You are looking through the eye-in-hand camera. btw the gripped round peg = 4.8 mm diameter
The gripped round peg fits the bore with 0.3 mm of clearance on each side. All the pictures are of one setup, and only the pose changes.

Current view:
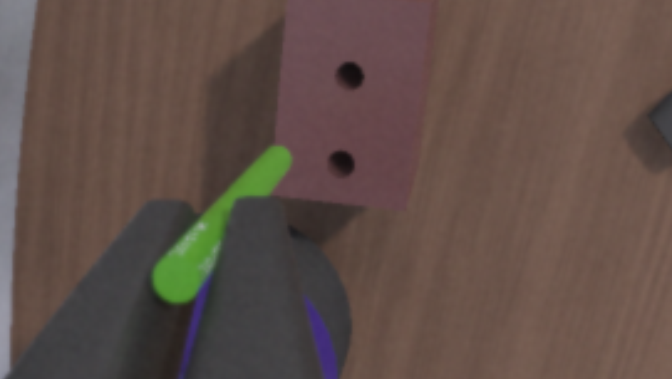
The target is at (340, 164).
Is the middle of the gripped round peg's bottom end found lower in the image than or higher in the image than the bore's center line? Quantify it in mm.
higher, 6 mm
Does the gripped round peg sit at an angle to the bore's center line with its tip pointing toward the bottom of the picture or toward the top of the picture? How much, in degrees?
down, 2°

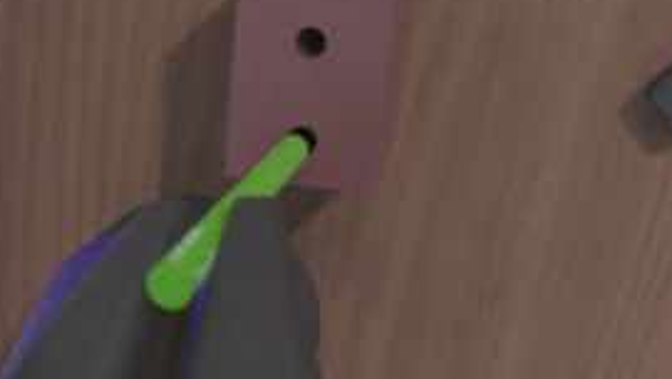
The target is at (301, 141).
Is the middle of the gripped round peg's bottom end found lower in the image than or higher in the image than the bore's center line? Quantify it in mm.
0 mm
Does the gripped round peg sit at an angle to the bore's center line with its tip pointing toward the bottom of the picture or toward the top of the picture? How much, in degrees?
0°

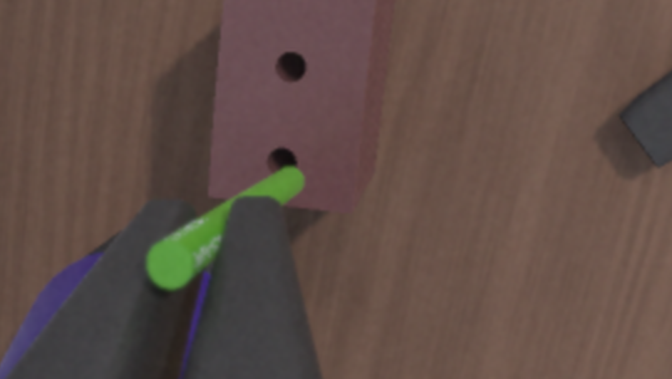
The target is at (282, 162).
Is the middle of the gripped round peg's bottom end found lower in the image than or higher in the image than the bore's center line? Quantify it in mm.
lower, 1 mm
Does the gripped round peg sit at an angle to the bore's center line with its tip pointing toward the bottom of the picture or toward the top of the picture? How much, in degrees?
down, 4°

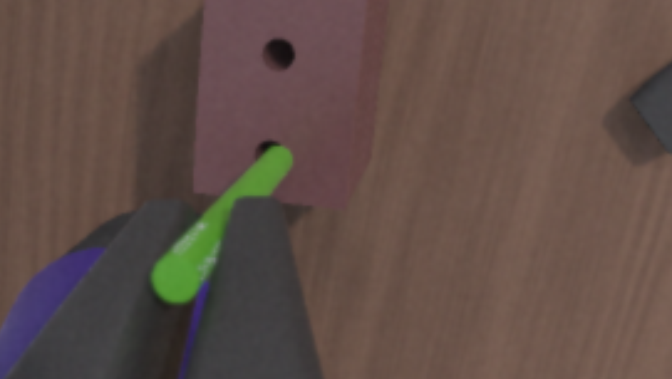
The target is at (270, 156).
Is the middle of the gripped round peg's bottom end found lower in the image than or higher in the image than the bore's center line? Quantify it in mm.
0 mm
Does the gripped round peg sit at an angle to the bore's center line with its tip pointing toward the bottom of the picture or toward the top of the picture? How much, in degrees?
down, 3°

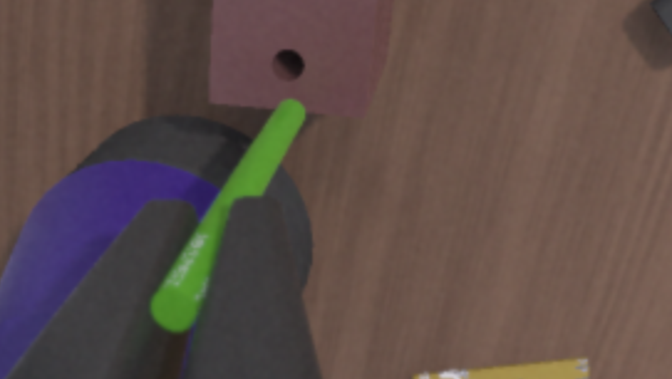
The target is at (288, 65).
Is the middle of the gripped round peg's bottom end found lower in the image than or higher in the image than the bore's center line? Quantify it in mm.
lower, 7 mm
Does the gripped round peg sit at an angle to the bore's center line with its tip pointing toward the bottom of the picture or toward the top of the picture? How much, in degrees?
0°

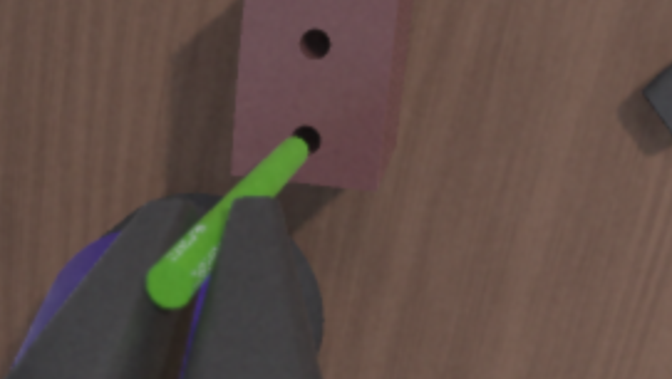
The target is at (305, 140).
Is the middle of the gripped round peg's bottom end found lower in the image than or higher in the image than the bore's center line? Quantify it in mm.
0 mm
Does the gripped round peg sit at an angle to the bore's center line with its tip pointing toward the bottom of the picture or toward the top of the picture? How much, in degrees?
0°

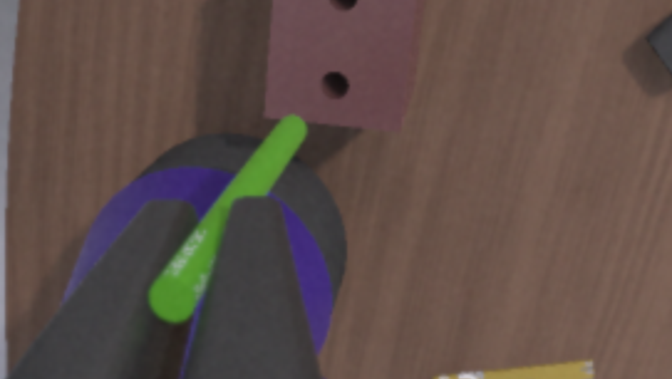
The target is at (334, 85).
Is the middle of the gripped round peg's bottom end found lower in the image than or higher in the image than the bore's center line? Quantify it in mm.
lower, 2 mm
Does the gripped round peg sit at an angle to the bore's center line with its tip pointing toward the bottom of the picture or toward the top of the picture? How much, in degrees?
0°

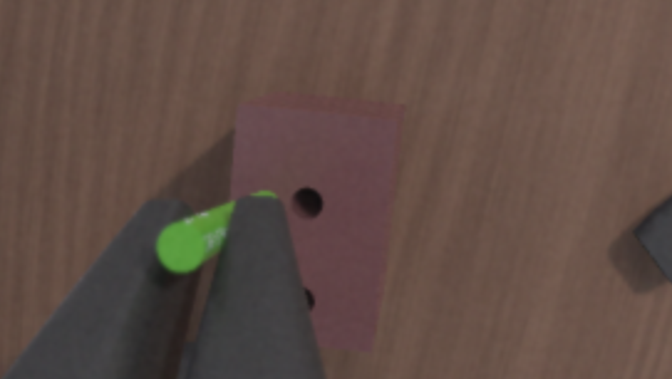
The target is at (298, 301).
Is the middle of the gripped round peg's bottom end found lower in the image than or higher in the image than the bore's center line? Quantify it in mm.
higher, 17 mm
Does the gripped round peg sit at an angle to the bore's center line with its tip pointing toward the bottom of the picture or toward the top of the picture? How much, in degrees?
down, 7°
